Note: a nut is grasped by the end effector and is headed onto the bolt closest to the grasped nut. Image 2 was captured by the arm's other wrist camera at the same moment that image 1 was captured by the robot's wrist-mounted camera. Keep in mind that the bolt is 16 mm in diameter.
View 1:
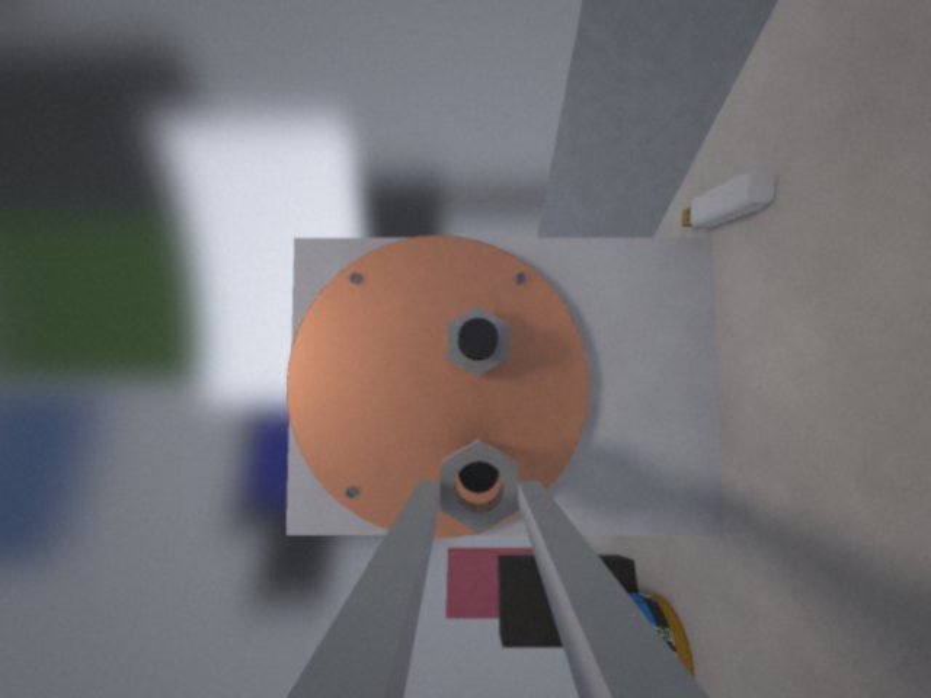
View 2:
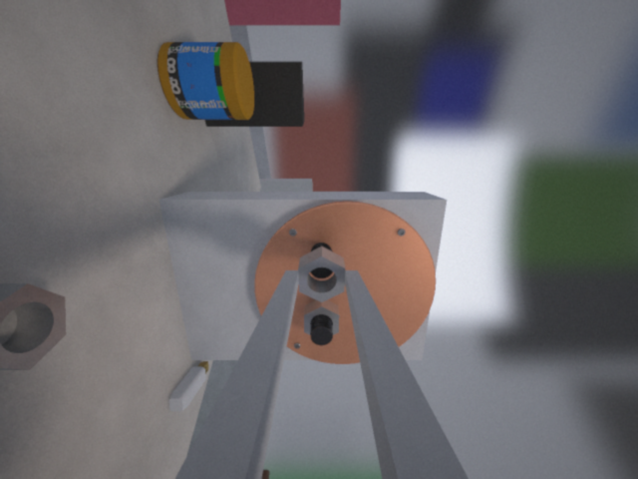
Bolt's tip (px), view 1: (478, 473)
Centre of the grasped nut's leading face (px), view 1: (478, 479)
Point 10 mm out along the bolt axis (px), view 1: (479, 480)
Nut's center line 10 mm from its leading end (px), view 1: (478, 484)
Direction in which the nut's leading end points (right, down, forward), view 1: [0.00, 0.14, 0.99]
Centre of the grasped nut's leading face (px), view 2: (321, 268)
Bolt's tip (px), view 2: (321, 268)
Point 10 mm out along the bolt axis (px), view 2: (321, 275)
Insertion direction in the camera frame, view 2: [0.00, -0.33, 0.95]
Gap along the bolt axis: 3.9 mm
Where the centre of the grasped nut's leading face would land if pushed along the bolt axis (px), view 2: (321, 265)
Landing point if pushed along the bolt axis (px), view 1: (478, 476)

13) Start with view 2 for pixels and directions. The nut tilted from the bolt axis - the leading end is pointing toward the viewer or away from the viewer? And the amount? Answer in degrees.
Toward, 5°

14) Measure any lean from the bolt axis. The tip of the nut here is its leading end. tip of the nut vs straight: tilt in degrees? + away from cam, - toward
-5°

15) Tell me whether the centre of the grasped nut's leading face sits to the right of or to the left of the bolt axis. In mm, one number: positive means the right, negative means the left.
0.1

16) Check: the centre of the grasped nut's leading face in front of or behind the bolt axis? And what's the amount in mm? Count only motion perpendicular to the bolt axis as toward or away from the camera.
In front, 1.5 mm

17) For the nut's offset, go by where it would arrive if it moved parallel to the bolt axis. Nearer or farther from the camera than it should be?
nearer

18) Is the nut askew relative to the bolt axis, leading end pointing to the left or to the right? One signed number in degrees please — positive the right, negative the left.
0

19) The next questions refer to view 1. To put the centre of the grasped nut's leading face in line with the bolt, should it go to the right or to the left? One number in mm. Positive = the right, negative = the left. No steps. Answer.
0.1

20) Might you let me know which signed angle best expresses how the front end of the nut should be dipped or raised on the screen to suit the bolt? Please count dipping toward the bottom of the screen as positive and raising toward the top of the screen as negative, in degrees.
-5°

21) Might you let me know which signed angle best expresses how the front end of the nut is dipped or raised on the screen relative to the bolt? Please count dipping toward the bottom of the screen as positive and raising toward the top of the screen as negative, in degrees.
+5°

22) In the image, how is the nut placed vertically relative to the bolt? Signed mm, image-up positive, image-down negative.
-1.5 mm

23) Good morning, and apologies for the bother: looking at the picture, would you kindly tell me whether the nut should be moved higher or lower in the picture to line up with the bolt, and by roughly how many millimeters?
Higher, by 1.5 mm
